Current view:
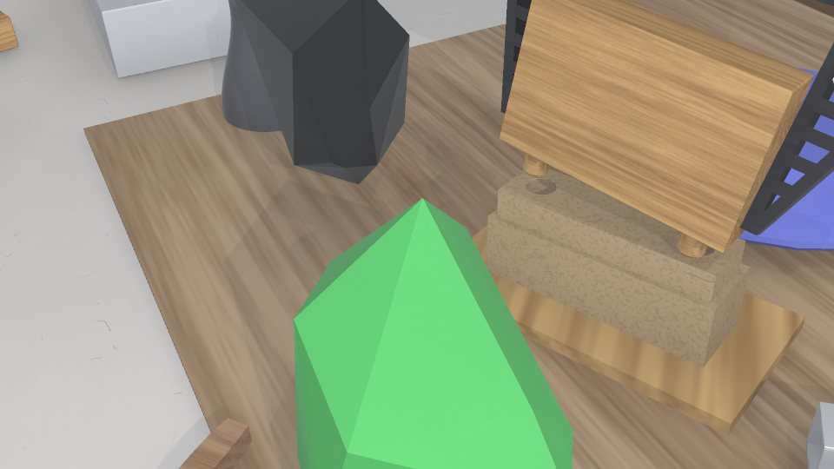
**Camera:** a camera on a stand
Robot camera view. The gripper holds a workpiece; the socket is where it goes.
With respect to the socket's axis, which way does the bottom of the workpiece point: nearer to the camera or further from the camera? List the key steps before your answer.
If it were straight, the workpiece would be seen about 56° from end-on
It's seen about 59° from end-on
Its top leans 59 - 56 = 3° further from the camera, so its bottom points nearer to the camera
Answer: nearer
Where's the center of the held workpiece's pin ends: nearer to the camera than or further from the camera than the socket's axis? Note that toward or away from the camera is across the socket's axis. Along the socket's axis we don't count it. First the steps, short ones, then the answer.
Bottom at (608, 208), socket at (615, 214)
Gap along the axis ≈ 4.1 mm
Pushed straight in, it lands at (607, 221)
Its miss has a component of 7.9 px nearer to the camera
Scale that way ≈ 2.12 px/mm
Offset = 7.9 / 2.12 = 3.7 mm
Answer: nearer
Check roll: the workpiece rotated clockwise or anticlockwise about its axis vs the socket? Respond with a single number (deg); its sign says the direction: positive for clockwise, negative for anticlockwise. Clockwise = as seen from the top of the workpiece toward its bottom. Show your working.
Across its bottom, its midline runs from (524, 165) to (702, 257)
Matched to the socket, that would run from (524, 164) to (701, 257)
So it's rolled about 0°
Answer: 0
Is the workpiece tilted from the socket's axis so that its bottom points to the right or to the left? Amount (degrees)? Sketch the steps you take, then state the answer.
Bottom at (608, 208)
50 mm back along its center line: (667, 32)
If it were straight, that would be at (627, 31)
The difference has a component of 40.0 px to the right
At about 4.41 px/mm, that's 40.0 / 4.41 = 9.1 mm
Its top leans asin(9.1 / 50) = 10° that way, so its bottom points to the left
Answer: 10° left
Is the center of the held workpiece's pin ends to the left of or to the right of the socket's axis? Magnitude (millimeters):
2.0 mm left
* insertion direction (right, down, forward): [0.04, 0.81, 0.59]
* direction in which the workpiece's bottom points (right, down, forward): [-0.15, 0.80, 0.58]
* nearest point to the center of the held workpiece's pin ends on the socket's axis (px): (617, 201)
